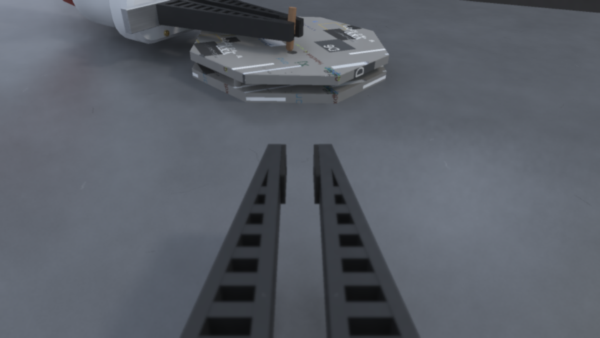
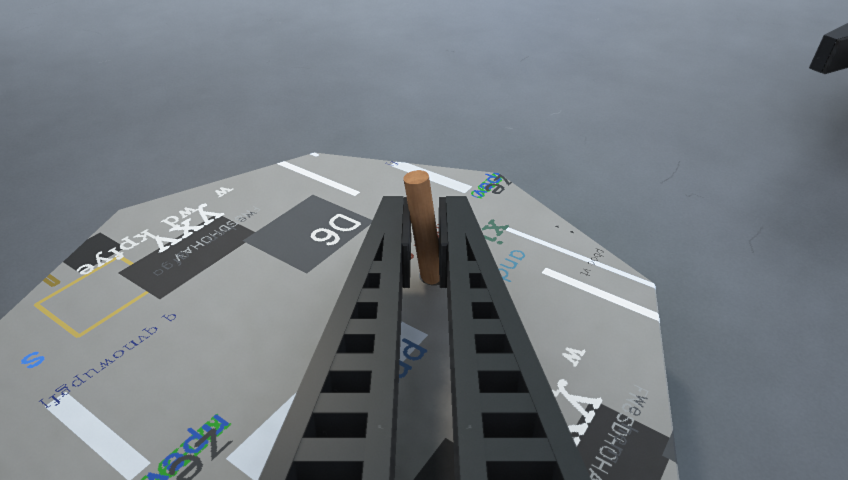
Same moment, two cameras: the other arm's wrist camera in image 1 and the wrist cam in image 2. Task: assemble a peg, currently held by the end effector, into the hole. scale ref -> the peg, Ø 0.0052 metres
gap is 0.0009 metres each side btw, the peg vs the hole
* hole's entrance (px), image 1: [292, 52]
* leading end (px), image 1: [289, 51]
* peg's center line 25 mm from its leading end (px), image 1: [292, 12]
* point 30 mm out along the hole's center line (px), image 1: [293, 6]
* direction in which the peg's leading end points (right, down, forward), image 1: [-0.09, 0.88, 0.47]
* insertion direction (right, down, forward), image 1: [-0.03, 0.82, 0.57]
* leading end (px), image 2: [432, 281]
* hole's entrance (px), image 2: [433, 275]
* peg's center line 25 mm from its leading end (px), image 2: [418, 190]
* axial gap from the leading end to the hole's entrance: 0.4 mm
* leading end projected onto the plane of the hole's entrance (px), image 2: [432, 282]
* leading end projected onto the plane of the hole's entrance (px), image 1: [289, 51]

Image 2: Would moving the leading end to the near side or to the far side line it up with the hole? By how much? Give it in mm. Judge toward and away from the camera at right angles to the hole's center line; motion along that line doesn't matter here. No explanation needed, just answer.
far side, 2.4 mm

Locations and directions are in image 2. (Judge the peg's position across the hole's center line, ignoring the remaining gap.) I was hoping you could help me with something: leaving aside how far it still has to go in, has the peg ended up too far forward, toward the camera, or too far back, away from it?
forward

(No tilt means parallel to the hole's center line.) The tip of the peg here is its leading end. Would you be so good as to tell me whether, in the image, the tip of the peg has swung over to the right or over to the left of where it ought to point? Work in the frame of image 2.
It has swung 7° over to the right.

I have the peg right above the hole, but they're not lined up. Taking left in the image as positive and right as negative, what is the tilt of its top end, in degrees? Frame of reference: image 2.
7°

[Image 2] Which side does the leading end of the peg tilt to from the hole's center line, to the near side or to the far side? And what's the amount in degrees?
0°

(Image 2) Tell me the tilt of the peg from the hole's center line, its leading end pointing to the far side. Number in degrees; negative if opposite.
0

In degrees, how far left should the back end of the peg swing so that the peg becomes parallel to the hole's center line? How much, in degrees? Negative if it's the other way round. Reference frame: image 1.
3

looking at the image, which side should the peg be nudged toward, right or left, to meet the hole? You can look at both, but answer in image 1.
right

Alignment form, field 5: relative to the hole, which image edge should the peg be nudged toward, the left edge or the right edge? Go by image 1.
Right edge

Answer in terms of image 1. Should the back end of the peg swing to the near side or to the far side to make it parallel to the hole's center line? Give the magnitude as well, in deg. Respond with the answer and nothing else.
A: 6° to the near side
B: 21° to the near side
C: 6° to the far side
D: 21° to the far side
A
